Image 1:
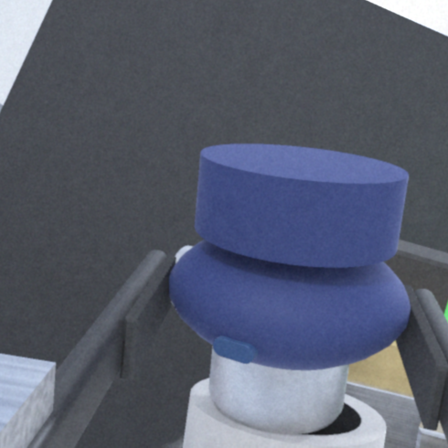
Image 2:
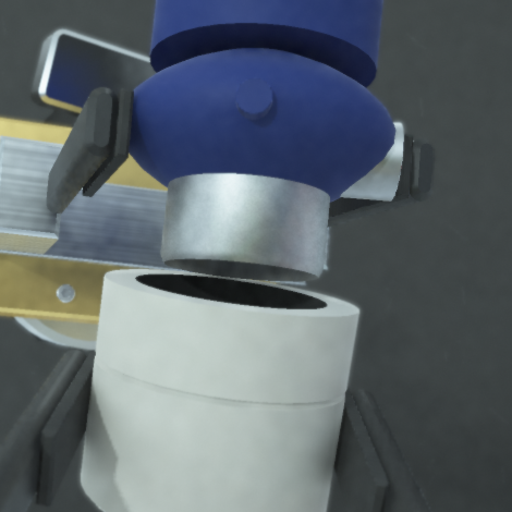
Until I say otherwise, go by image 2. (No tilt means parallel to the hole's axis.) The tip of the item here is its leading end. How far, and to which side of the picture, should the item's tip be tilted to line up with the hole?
2° to the left
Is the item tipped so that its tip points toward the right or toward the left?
Its tip points toward the right.
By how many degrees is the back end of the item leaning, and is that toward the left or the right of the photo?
2°, toward the left.
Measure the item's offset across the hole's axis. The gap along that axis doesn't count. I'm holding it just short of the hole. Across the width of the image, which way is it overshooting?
To the right.
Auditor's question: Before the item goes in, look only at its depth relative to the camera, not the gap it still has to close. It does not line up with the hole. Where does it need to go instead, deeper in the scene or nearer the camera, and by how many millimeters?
Nearer the camera, 5.2 mm
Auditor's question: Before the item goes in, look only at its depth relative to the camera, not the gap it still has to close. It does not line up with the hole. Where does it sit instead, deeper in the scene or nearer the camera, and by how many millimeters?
Deeper in the scene, 5.2 mm
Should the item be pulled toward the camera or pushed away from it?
pulled
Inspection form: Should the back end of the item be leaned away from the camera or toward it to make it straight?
The back end should be leaned 12° toward the camera.
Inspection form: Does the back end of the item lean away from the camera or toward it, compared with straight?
The back end leans 12° away from the camera.
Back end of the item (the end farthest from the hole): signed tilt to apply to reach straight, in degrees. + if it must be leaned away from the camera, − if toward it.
-12°
